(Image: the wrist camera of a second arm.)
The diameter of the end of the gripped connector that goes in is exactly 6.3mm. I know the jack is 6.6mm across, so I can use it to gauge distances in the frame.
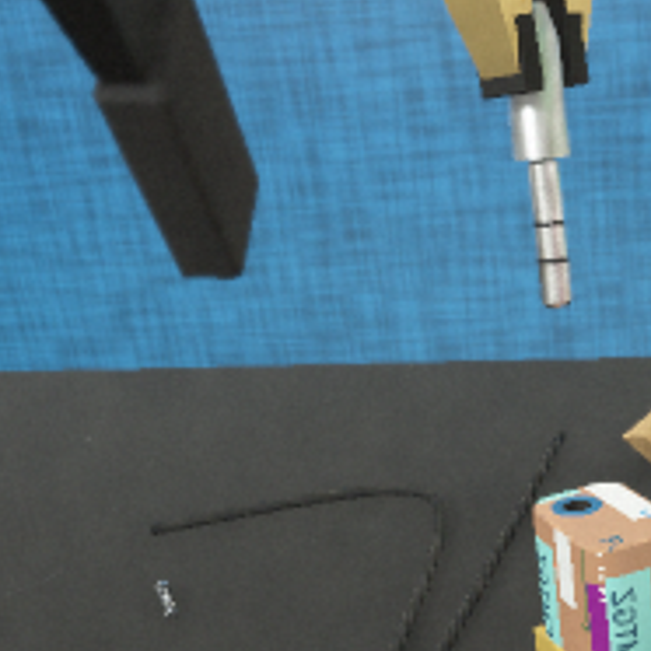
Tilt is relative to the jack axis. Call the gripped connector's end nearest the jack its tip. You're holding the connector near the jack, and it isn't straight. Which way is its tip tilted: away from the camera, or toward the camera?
toward
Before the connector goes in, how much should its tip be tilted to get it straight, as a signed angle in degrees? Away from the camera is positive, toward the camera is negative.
+8°
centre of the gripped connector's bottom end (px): [557, 306]
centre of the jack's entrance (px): [576, 506]
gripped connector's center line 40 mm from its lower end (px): [536, 108]
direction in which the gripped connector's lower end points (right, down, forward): [0.09, 0.97, 0.21]
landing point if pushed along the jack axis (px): [575, 508]
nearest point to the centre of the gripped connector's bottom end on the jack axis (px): [558, 304]
